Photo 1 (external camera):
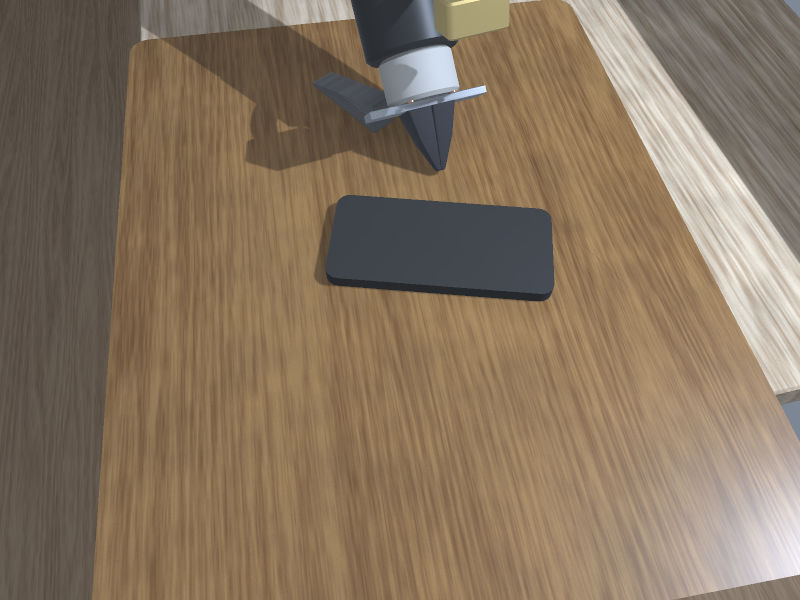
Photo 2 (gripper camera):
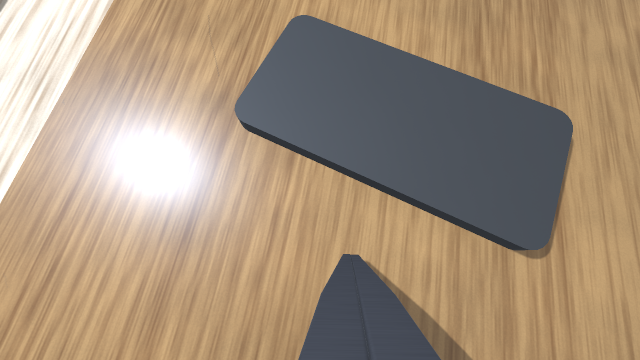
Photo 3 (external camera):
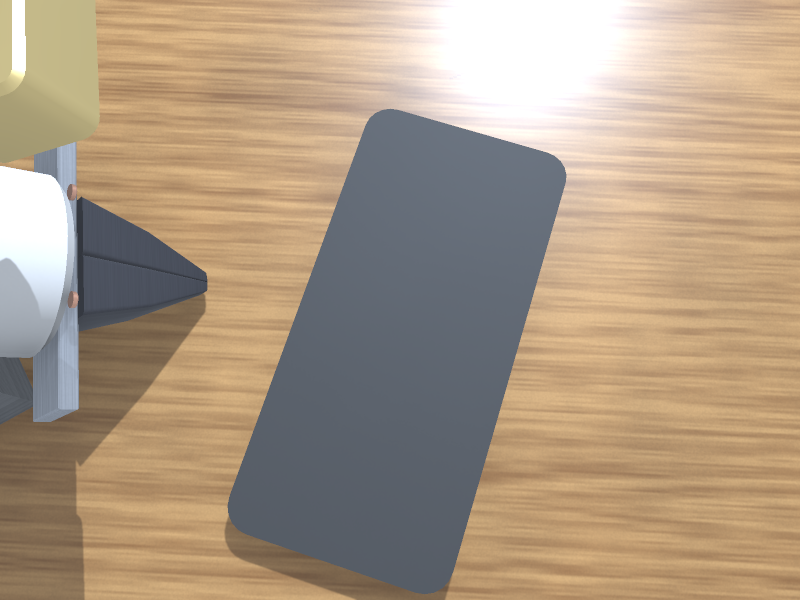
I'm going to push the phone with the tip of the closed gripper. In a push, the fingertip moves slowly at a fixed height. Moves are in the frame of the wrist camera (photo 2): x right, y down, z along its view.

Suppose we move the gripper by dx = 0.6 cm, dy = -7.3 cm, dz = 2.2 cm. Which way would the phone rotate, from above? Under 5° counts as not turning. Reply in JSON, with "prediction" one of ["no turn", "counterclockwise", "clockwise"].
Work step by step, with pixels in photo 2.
The push goes from (349, 257) to (356, 111).
In photo 2, it goes mostly up.
The center of mass is at (399, 120).
The push's line passes left of the center of mass.
Pushing up, left of the center of mass, turns it clockwise.
Answer: {"prediction": "clockwise"}
